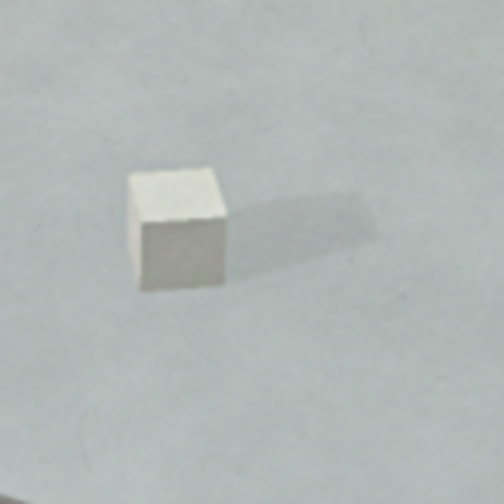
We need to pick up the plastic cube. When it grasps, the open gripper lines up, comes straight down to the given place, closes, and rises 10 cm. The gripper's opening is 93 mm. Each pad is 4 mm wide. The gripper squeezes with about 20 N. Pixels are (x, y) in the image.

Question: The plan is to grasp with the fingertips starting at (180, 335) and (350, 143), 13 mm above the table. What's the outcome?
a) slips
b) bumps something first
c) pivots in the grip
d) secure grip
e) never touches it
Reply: e
